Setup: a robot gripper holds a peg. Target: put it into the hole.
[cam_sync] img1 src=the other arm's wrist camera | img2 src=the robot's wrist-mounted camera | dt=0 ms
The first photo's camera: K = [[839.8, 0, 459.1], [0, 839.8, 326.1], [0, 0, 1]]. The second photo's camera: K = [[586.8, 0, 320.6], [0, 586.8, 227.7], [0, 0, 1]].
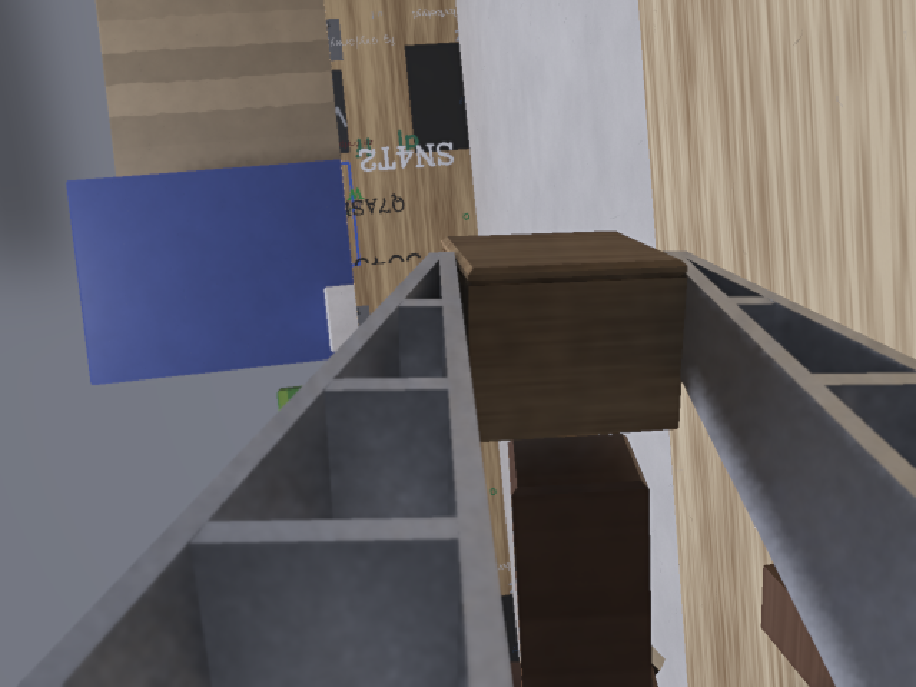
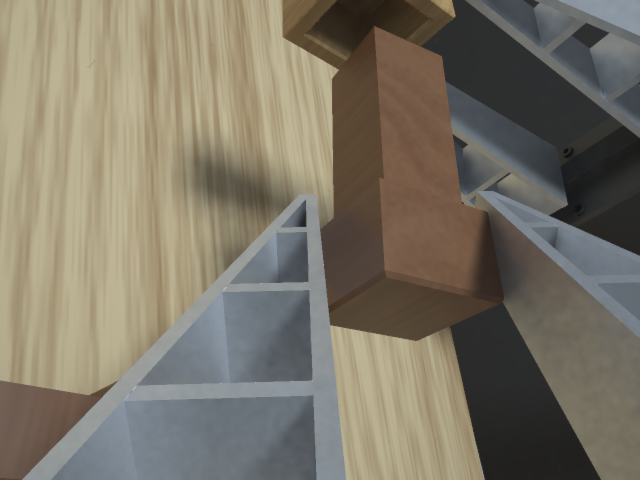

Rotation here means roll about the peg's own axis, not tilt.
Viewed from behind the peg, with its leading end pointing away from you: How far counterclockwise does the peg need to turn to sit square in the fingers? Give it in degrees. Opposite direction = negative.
28

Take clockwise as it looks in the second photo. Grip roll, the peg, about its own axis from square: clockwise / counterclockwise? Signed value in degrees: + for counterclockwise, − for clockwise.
-28

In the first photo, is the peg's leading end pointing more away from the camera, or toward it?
Toward

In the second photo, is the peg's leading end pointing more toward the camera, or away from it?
Away
